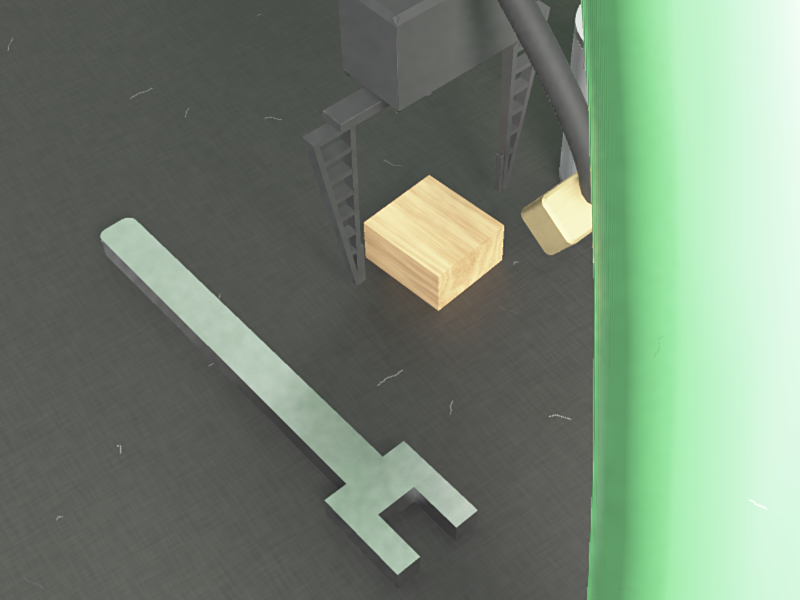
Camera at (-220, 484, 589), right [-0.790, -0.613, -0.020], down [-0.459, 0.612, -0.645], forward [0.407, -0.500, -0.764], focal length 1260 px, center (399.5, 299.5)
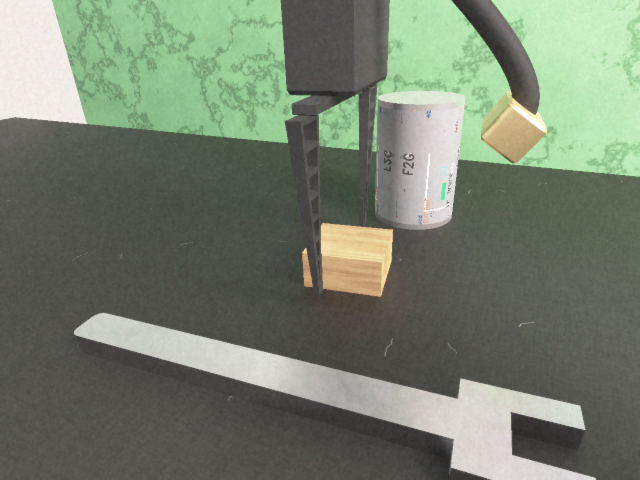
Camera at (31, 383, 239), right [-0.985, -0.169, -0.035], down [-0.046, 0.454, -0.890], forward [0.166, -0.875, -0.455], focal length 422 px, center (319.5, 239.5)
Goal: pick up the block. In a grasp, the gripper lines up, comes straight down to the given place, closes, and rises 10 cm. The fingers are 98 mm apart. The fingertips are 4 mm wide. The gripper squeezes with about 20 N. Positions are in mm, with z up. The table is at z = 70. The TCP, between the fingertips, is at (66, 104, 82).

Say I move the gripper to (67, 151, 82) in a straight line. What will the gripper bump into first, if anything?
The block
